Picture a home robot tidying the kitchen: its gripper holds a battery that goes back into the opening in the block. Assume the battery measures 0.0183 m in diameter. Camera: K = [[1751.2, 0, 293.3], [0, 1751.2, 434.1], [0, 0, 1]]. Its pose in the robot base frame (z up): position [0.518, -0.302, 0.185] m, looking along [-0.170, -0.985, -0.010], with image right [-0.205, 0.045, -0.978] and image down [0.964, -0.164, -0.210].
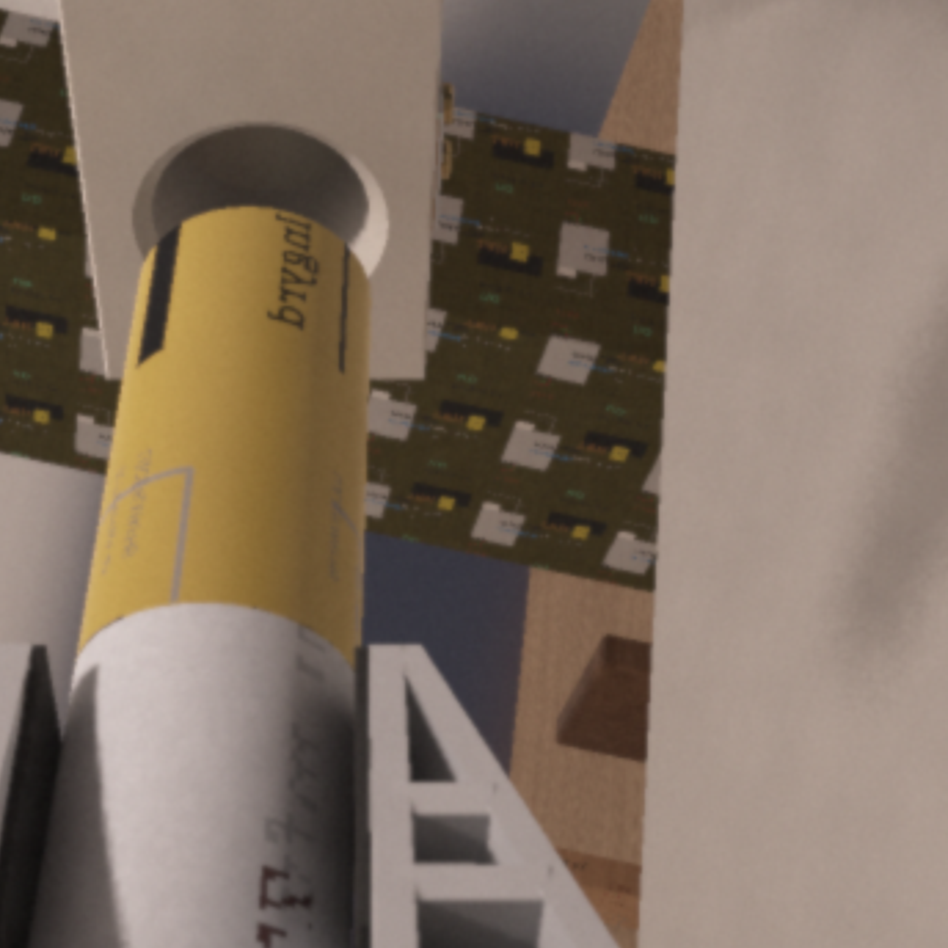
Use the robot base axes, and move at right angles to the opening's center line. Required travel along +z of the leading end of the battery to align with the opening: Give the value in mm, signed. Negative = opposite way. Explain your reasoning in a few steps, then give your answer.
Move right ≈ 0.1 mm, along [-0.16, 0.01, -0.99]
Move to the far side ≈ 3.3 mm, along [0.56, -0.82, -0.10]
z: 0.1 × -0.99 + 3.3 × -0.1 = -0.4 mm
Answer: -0.4
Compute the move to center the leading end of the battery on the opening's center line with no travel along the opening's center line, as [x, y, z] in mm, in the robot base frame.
[1.8, -2.7, -0.4]
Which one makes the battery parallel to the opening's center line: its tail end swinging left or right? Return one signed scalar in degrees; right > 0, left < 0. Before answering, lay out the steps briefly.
Tip at (255, 294)
50 mm back along its center line: (199, 861)
If it were straight, that would be at (226, 854)
The difference has a component of 26.3 px left
At about 16.93 px/mm, that's 26.3 / 16.93 = 1.6 mm
Its tail end leans asin(1.6 / 50) = 2° that way, so its tip points right
Answer: 2
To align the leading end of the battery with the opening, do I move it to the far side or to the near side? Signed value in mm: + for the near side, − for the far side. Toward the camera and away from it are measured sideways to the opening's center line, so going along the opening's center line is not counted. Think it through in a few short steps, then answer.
Tip at (255, 294), opening at (260, 226)
Gap along the axis ≈ 12.5 mm
Pushed straight in, it lands at (260, 195)
Its miss has a component of 30.9 px to the near side
Scale that way ≈ 9.33 px/mm
Offset = 30.9 / 9.33 = 3.3 mm
Answer: -3.3
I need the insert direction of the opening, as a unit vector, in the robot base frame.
[-0.81, -0.57, 0.12]
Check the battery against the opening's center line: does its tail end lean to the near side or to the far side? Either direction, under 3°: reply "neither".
neither
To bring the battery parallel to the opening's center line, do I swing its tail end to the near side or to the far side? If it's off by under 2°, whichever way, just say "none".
none
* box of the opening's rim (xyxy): [150, 137, 369, 307]
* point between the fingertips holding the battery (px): (206, 728)
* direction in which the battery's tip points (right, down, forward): [0.05, -0.73, 0.68]
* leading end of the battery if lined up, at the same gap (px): (255, 325)
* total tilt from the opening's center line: 2°
